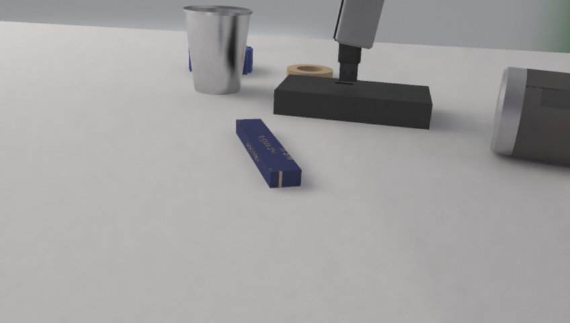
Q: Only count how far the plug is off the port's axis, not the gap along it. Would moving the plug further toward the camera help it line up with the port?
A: No

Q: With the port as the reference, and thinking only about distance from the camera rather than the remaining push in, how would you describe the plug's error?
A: Closer to the camera than the target

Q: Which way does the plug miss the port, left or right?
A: right

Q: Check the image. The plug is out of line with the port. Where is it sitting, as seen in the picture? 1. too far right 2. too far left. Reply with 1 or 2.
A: 1
